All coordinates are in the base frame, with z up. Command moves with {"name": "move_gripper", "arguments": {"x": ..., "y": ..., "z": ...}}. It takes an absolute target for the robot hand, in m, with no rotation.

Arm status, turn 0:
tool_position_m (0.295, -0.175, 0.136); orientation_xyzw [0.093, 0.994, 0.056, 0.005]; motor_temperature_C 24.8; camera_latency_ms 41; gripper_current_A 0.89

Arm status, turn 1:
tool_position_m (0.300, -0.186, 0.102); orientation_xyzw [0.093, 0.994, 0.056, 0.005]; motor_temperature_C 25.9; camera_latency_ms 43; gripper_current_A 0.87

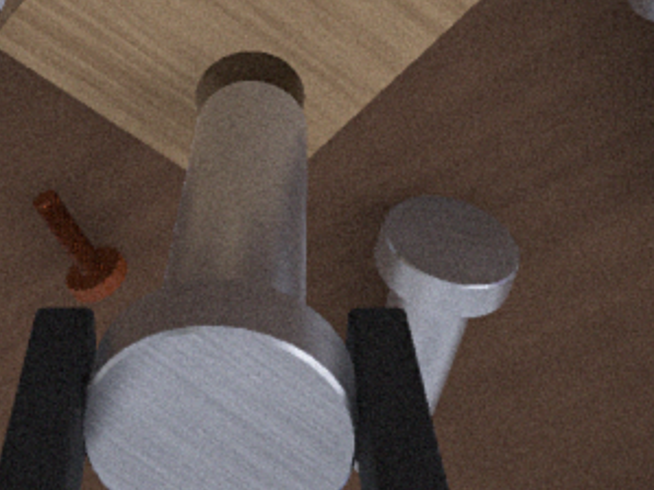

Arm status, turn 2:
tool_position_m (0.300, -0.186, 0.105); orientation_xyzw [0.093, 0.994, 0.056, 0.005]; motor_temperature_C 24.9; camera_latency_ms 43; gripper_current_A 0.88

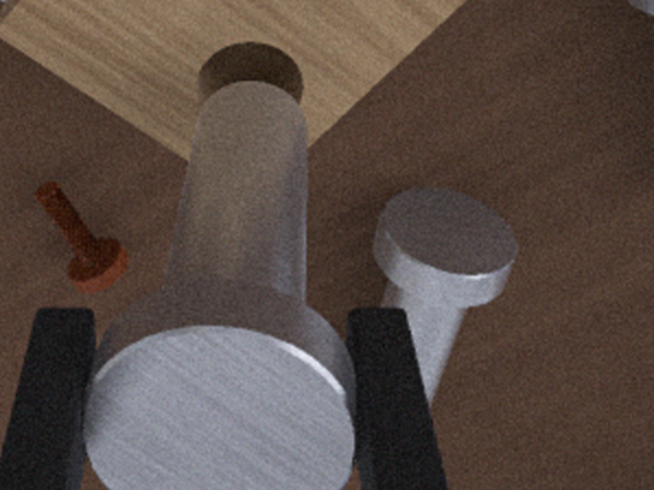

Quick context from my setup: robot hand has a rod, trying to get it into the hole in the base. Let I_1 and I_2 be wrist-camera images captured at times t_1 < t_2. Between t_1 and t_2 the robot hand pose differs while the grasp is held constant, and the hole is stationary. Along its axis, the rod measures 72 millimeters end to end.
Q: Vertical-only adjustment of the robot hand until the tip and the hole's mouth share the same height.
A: {"name": "move_gripper", "arguments": {"x": 0.300, "y": -0.186, "z": 0.092}}
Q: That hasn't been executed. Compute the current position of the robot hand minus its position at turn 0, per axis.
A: (0.005, -0.011, -0.031)
